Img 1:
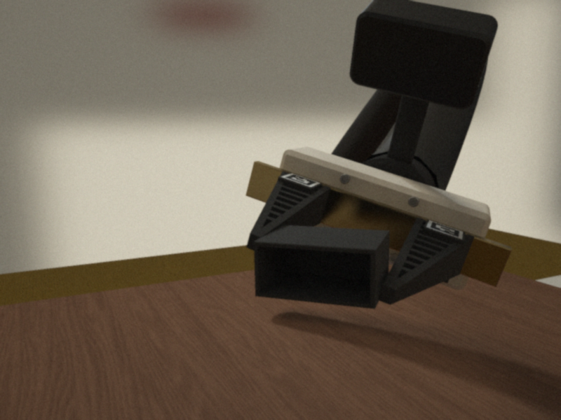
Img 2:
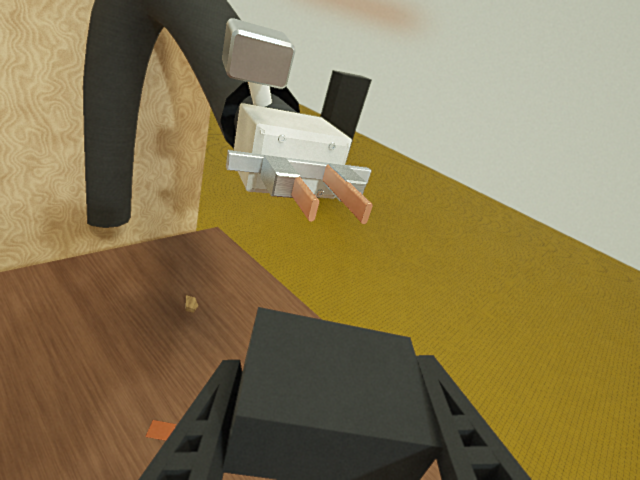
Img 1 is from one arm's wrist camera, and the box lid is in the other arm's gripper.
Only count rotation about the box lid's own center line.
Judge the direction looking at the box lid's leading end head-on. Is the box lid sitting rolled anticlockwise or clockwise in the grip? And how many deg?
anticlockwise, 17.1°

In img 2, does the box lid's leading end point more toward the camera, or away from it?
away

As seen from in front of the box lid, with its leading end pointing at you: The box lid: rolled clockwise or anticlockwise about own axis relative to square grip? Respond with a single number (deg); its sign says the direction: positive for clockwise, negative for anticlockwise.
-17.1
